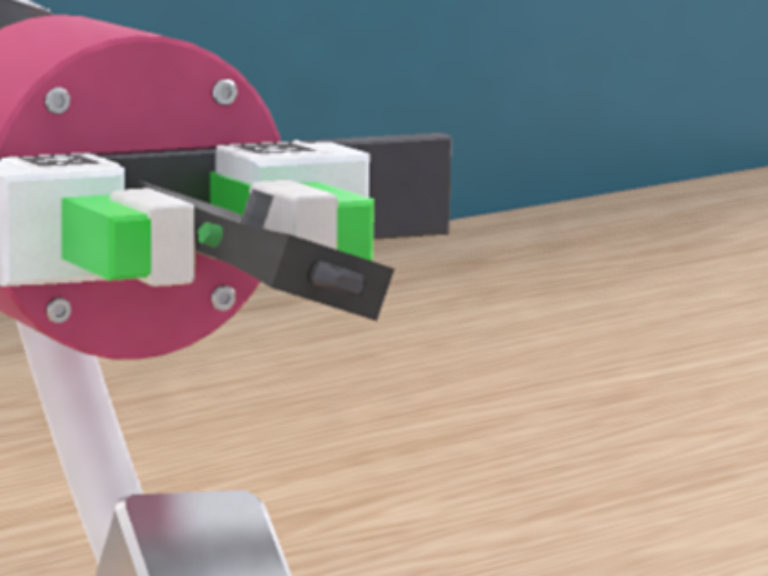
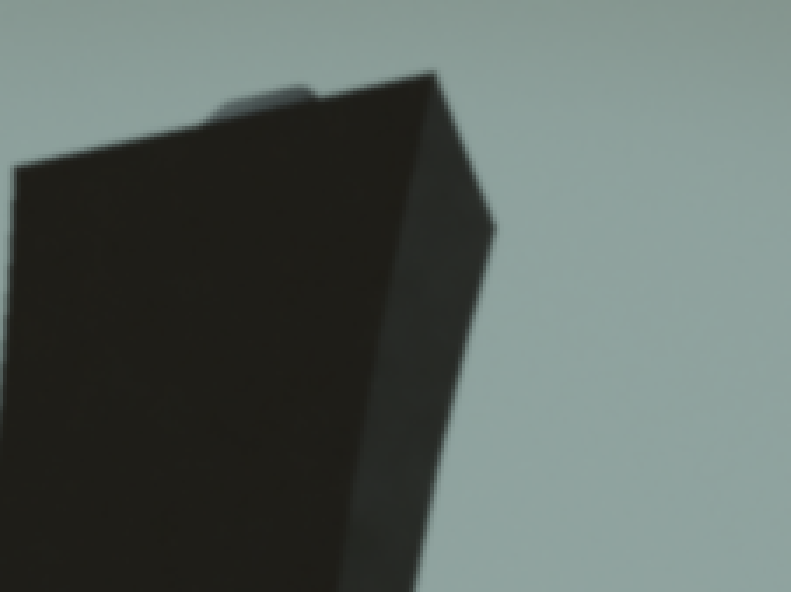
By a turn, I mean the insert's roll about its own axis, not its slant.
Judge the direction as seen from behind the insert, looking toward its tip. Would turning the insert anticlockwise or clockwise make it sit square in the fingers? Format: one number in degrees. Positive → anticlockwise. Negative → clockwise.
-20
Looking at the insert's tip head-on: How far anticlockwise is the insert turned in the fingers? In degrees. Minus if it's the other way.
-20
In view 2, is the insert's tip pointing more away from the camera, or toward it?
away
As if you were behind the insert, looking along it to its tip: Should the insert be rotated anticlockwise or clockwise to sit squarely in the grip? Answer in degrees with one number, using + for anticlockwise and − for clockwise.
-20
